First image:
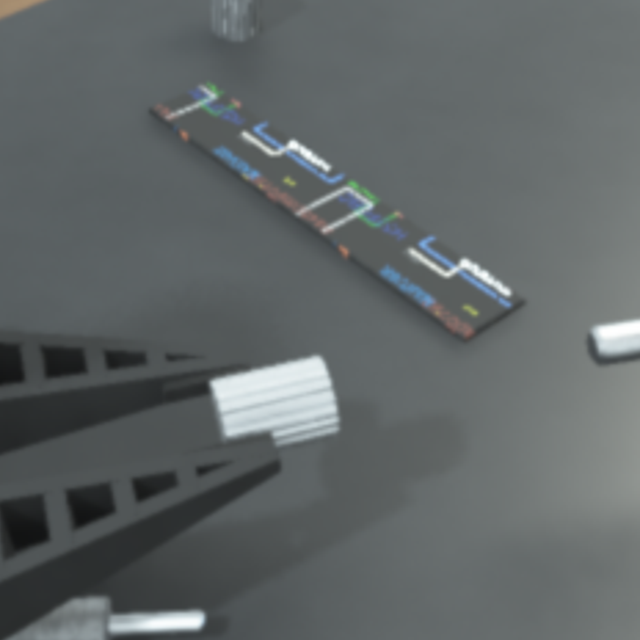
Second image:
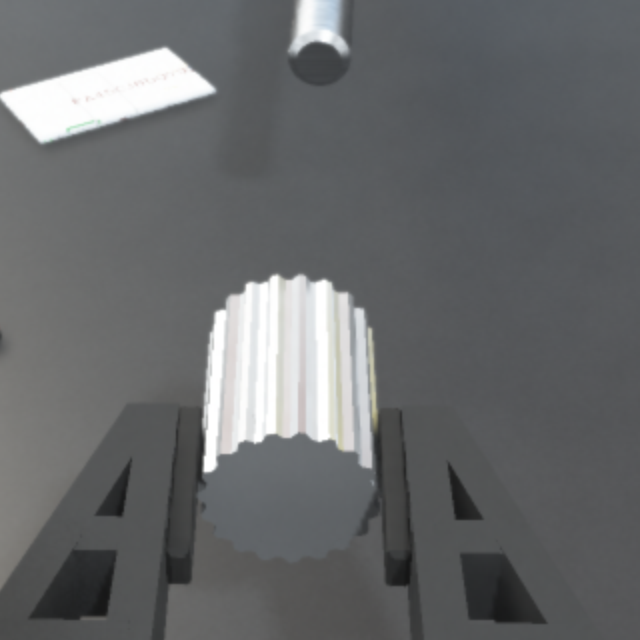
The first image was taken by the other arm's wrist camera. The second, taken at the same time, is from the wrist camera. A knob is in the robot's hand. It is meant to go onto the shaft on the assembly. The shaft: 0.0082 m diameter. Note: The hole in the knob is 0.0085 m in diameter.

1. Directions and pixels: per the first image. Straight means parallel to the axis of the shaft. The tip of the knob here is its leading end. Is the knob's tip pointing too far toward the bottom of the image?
No
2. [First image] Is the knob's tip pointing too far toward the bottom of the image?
No
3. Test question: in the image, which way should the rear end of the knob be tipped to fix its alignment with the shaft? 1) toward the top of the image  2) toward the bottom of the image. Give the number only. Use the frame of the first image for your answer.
1
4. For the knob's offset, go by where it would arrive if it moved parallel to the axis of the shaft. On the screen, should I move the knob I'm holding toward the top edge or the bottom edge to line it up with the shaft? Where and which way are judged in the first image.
top
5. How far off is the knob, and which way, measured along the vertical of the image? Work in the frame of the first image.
1.4 mm toward the bottom
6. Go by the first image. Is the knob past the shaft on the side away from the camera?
Yes
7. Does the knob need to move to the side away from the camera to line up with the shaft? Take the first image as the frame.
No
